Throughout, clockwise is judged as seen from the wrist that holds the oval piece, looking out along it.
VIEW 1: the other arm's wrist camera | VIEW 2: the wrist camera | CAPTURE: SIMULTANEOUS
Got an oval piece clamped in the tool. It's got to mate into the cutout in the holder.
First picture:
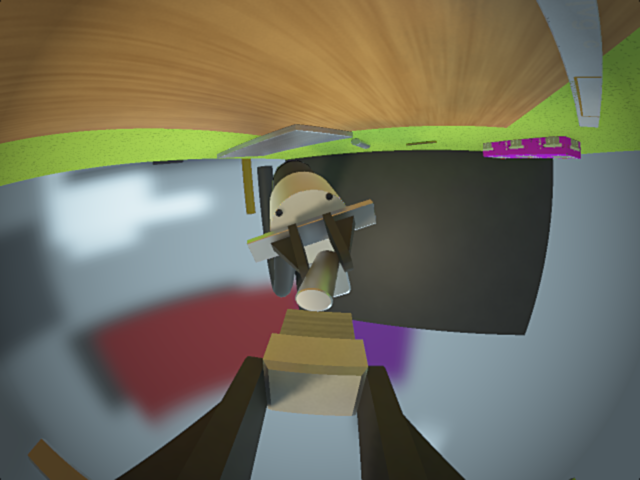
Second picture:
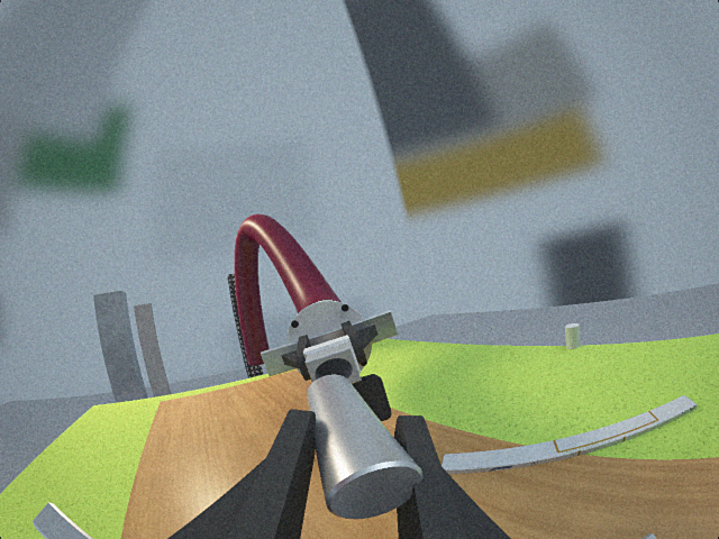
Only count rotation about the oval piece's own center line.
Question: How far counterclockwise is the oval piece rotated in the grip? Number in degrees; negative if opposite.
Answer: 20.2

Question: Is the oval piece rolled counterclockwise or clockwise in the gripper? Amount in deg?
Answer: Counterclockwise, 20.2°
